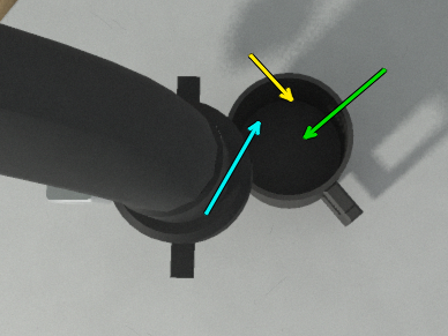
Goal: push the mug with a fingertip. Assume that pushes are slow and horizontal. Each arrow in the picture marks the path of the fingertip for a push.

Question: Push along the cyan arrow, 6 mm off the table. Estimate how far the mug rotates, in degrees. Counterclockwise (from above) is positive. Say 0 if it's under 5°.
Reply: -55
